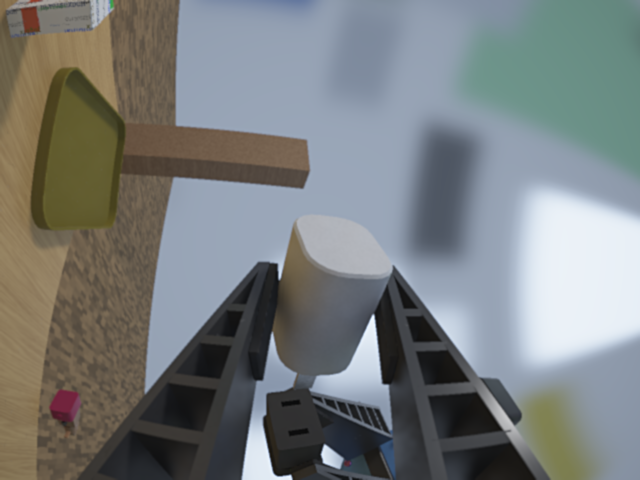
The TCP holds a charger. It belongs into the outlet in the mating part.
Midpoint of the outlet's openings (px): (294, 417)
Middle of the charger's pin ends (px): (298, 372)
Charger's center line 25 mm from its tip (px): (315, 321)
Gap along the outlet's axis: 0.0152 m
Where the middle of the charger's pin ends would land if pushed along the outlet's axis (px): (295, 396)

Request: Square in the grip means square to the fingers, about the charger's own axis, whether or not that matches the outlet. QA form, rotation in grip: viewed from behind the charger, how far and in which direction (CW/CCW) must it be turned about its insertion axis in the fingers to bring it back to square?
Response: 16° CW

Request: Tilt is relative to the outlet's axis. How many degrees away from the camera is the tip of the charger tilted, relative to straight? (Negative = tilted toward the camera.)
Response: -2°

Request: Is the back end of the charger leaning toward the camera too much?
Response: No

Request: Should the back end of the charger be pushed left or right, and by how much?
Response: Left, 8°

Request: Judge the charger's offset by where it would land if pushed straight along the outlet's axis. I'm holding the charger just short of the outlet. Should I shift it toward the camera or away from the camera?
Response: I should shift it toward the camera.

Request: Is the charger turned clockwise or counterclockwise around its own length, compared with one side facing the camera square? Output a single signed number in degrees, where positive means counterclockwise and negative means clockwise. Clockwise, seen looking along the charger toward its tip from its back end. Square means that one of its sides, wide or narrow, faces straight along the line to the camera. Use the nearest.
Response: +26

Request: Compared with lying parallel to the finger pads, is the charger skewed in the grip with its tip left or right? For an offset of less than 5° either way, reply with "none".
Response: Left
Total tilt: 8°
